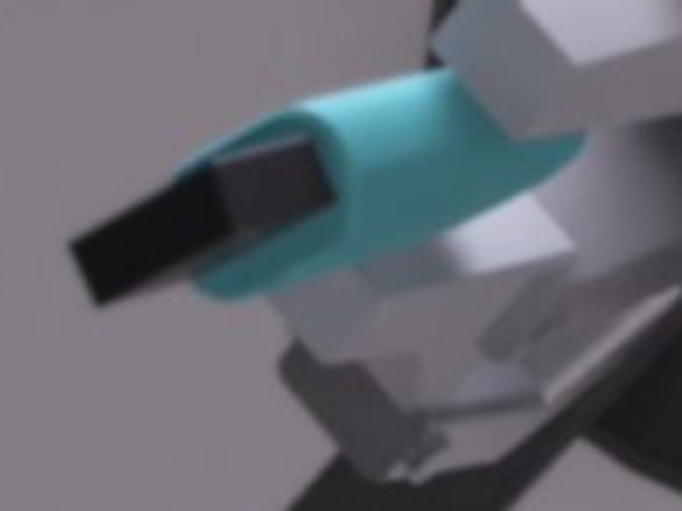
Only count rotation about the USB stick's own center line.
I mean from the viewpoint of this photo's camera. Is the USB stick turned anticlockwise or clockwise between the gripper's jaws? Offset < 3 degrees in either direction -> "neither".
clockwise
